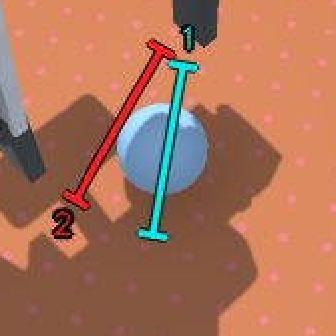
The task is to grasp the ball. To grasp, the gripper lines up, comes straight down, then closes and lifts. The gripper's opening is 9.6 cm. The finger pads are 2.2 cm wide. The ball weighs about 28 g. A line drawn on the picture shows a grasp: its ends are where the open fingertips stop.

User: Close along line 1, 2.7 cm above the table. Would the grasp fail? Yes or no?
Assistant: No
